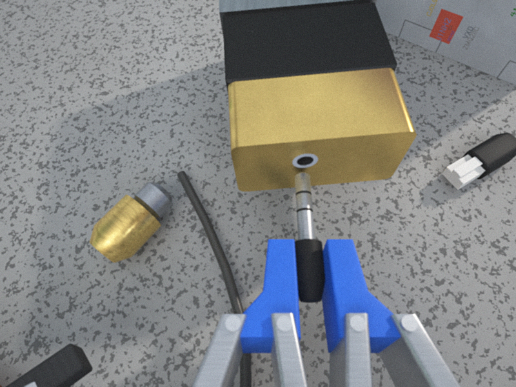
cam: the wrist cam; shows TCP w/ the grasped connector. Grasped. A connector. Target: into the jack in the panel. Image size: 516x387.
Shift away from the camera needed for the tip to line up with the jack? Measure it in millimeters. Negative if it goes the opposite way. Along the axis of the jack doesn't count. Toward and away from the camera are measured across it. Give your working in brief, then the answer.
Tip at [302, 174], jack at [305, 160]
Gap along the axis ≈ 1.4 mm
Pushed straight in, it lands at [301, 171]
Its miss has a component of 10.3 px further from the camera
Scale that way ≈ 1.27 px/mm
Offset = 10.3 / 1.27 = 8.1 mm
So: -8.1
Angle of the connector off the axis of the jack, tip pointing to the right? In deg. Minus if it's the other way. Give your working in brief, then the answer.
Tip at [302, 174]
50 mm back along its center line: [310, 298]
If it were straight, that would be at [321, 297]
The difference has a component of 10.9 px to the left
At about 2.88 px/mm, that's 10.9 / 2.88 = 3.8 mm
Its rear end leans asin(3.8 / 50) = 4° that way, so its tip points to the right
So: +4
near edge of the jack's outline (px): [304, 156]
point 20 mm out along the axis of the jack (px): [312, 206]
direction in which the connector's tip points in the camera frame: [0.00, -0.89, 0.45]
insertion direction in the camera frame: [-0.07, -0.88, 0.46]
